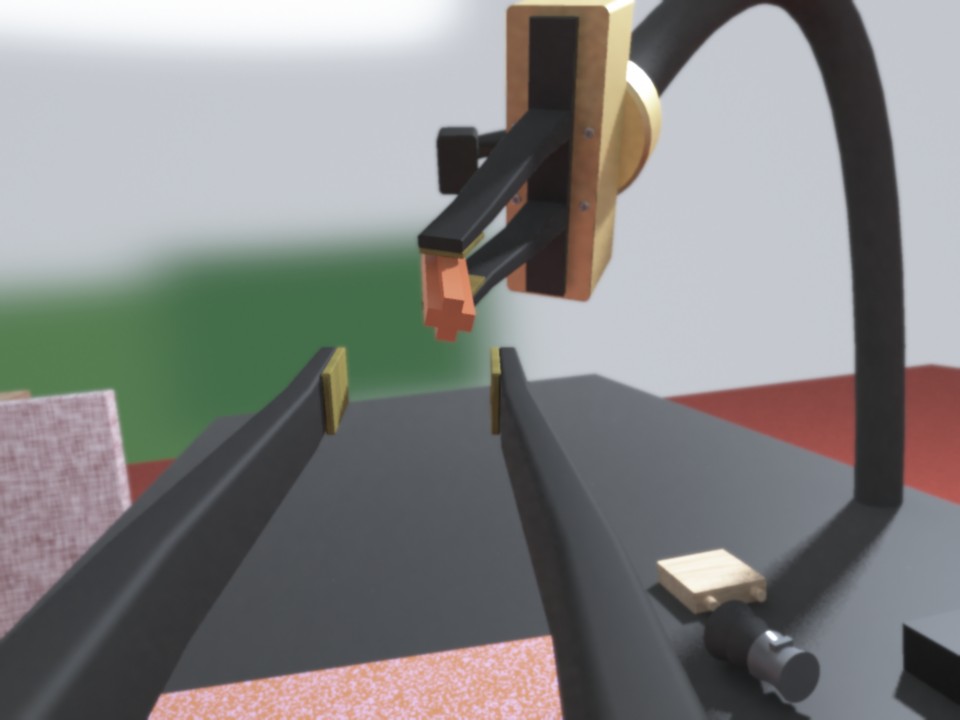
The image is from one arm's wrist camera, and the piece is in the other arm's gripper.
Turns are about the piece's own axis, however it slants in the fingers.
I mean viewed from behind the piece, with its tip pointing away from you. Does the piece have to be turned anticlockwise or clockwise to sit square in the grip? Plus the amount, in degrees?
Clockwise, 13.5°

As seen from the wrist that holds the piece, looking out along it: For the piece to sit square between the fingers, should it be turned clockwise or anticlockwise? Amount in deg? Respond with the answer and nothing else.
Clockwise, 13.5°

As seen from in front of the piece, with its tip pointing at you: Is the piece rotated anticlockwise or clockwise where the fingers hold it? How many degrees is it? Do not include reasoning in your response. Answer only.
Clockwise, 13.5°

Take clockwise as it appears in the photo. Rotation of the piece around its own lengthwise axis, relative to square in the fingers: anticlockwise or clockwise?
Clockwise
